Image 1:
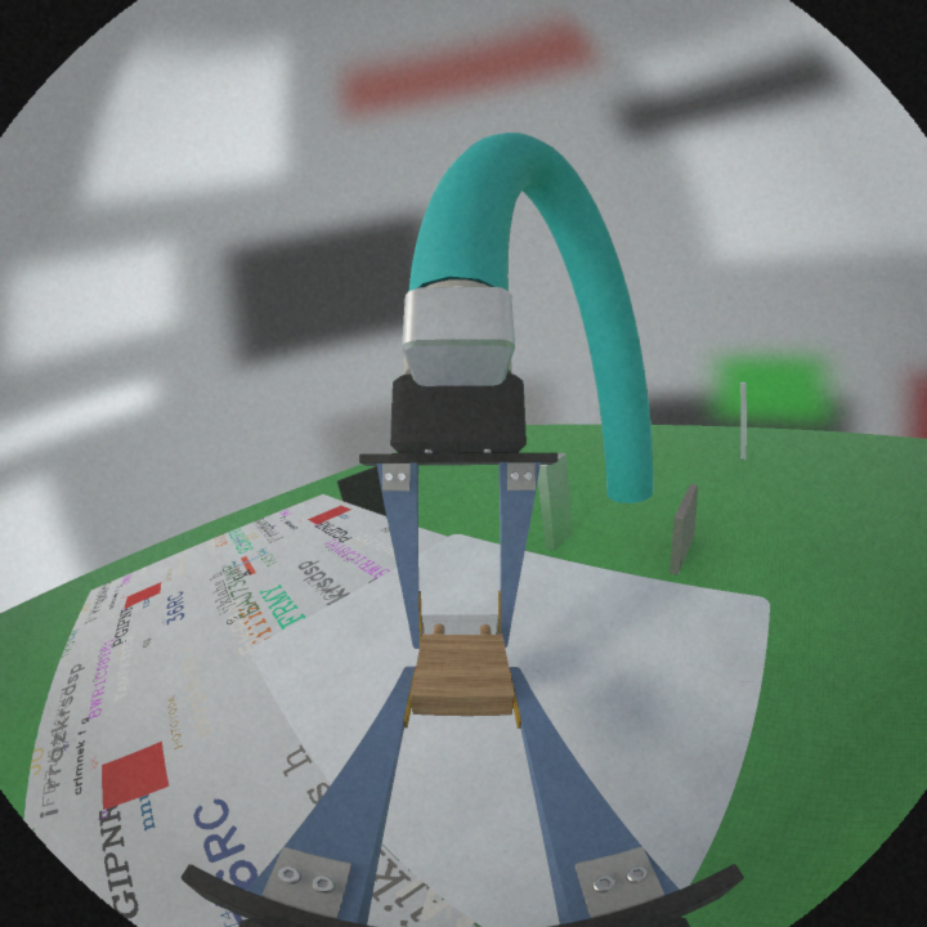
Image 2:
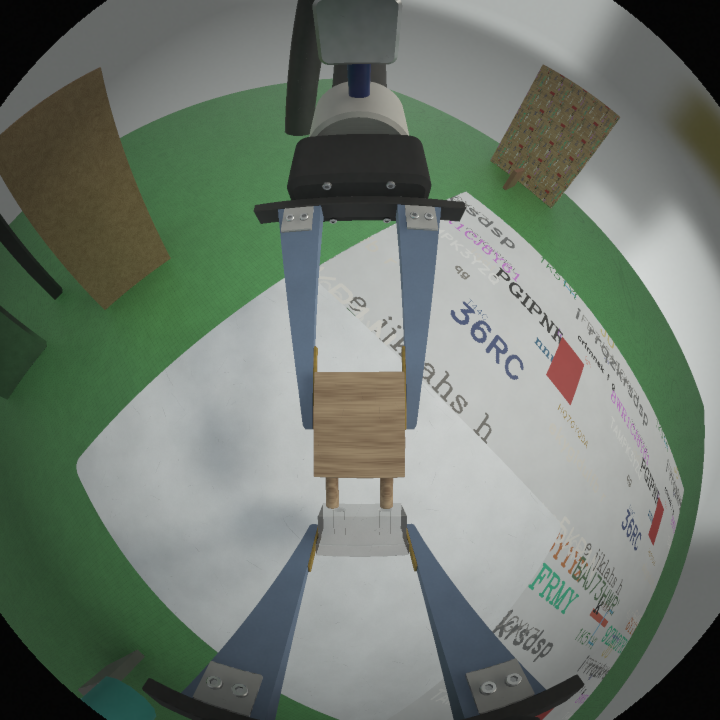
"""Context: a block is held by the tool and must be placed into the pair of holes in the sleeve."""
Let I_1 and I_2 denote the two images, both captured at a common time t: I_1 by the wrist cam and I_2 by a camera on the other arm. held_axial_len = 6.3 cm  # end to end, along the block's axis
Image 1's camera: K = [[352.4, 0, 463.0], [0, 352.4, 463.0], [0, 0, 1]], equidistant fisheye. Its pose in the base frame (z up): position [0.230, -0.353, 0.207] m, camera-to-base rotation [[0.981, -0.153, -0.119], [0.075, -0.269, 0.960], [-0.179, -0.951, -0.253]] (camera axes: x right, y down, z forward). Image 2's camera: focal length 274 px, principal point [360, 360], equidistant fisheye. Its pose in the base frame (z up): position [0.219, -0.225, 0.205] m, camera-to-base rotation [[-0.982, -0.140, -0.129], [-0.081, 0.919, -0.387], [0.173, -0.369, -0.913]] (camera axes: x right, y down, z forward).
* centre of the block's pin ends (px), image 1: [462, 628]
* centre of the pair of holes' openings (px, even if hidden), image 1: [459, 649]
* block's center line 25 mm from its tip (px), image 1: [462, 653]
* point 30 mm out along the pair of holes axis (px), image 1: [459, 679]
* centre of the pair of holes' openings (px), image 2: [362, 509]
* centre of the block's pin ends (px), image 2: [359, 507]
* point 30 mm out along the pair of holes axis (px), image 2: [362, 457]
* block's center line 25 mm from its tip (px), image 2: [359, 456]
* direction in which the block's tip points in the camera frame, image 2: [0.00, 0.98, -0.21]
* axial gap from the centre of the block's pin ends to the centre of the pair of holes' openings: 0.0089 m
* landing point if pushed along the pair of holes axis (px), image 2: [359, 524]
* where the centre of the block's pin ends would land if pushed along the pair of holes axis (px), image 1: [462, 620]

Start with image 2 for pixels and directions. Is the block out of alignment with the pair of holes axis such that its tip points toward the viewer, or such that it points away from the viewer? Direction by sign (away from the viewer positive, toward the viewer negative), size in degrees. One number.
-2

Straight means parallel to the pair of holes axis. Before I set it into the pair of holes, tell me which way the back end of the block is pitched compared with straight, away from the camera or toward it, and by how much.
Away from the camera by 2°

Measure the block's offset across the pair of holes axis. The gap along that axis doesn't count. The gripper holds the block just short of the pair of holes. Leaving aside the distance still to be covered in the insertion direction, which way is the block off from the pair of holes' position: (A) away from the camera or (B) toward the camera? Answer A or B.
B

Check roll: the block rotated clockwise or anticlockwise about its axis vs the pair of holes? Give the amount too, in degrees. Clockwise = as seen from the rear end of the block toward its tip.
clockwise, 1°

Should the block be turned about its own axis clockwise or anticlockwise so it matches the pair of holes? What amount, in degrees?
anticlockwise, 1°

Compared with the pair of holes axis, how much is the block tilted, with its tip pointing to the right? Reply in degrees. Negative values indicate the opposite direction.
0

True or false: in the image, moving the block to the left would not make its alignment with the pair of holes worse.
False

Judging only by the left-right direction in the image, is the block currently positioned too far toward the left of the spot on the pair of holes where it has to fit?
Yes

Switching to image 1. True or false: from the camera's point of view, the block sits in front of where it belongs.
True

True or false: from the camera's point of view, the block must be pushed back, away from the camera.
True
